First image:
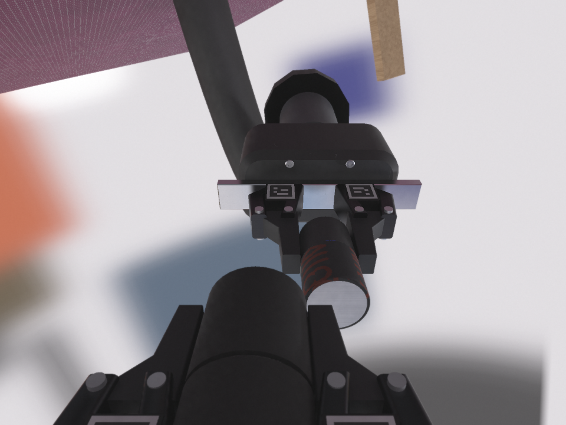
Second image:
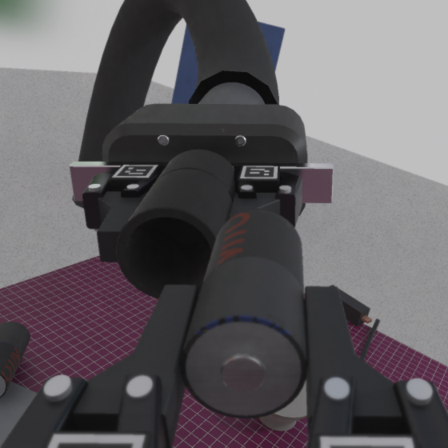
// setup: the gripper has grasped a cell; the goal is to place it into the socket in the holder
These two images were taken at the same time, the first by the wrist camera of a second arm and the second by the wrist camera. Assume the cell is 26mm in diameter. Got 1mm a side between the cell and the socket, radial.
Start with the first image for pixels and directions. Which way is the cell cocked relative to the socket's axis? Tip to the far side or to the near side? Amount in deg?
0°
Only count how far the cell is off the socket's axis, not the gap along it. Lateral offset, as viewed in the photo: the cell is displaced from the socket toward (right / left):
Right
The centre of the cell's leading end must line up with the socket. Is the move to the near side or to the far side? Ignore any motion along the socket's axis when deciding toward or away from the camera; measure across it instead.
Near side
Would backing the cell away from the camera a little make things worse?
Yes
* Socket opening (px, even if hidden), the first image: (257, 306)
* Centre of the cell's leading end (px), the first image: (336, 305)
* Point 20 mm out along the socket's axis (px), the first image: (260, 272)
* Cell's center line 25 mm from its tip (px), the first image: (329, 267)
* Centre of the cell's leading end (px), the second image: (258, 249)
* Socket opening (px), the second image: (168, 256)
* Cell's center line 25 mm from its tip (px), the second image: (252, 298)
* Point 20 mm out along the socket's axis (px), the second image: (152, 291)
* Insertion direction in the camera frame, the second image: [0.01, -0.32, 0.95]
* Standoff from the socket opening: 1.04 cm
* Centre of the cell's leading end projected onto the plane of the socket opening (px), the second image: (260, 233)
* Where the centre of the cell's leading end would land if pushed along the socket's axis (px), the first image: (340, 324)
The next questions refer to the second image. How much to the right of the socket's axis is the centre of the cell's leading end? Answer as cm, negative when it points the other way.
+2.60
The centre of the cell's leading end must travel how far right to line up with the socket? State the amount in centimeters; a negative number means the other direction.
-2.60
